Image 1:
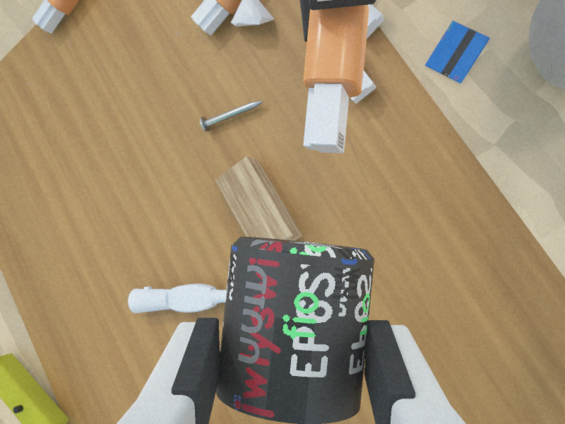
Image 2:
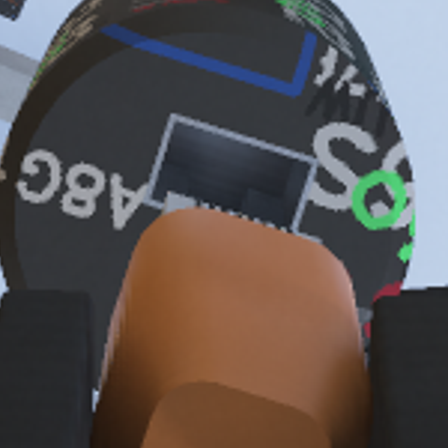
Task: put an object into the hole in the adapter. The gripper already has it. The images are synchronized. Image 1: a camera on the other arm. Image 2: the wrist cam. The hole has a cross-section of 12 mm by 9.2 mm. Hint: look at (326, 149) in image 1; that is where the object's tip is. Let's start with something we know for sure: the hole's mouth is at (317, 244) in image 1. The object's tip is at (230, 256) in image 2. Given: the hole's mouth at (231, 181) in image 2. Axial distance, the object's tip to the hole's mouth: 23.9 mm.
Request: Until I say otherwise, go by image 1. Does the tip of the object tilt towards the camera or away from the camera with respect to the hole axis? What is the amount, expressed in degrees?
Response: towards, 0.2°
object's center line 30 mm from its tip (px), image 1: (338, 31)
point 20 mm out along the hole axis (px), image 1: (325, 164)
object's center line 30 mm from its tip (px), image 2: (230, 393)
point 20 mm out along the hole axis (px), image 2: (232, 243)
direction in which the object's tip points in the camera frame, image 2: [0.02, -0.08, 1.00]
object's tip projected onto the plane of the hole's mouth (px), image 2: (229, 180)
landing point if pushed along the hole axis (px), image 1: (317, 244)
